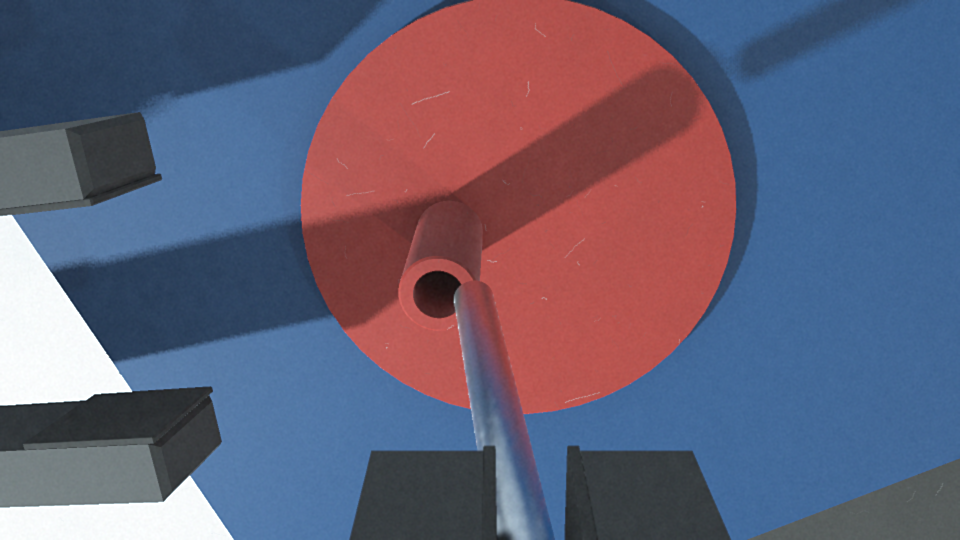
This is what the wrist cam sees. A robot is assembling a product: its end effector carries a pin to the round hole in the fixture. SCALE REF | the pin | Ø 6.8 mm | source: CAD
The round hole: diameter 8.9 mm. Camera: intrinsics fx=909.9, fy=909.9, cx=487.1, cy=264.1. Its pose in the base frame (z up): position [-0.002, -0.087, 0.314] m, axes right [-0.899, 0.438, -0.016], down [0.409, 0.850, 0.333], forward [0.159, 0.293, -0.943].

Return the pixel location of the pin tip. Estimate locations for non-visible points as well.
(473, 298)
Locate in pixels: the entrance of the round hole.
(438, 294)
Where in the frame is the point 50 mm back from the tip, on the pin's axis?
(511, 480)
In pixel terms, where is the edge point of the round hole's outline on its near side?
(441, 270)
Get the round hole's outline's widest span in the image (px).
51 px
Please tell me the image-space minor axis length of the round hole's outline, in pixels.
47 px
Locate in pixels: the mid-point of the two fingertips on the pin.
(529, 535)
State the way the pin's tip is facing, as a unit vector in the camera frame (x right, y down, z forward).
[-0.10, -0.40, 0.91]
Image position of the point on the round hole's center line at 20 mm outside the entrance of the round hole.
(429, 342)
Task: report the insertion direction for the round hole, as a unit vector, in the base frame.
[0.00, 0.00, -1.00]
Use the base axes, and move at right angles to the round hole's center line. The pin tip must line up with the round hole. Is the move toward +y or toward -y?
-y
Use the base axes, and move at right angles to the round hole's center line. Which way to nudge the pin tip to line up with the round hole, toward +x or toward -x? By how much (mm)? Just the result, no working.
+x, 6 mm
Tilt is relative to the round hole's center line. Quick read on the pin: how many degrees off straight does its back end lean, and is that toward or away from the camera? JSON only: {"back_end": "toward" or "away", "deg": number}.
{"back_end": "away", "deg": 3}
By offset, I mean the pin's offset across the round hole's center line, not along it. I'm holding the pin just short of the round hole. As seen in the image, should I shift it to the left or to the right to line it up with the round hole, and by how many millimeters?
To the left, 6 mm
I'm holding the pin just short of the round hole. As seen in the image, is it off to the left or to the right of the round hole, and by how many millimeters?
To the right, 6 mm
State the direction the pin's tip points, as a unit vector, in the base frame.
[0.07, -0.12, -0.99]
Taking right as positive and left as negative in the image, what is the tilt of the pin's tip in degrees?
-7°
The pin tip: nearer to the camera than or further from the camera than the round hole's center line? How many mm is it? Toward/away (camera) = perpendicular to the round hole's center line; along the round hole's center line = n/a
Nearer, 2 mm
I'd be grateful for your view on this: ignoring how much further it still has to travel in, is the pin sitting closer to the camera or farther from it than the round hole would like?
closer
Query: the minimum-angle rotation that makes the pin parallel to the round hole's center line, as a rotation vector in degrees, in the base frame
[7, 4, 0]
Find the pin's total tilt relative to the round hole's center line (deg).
8°
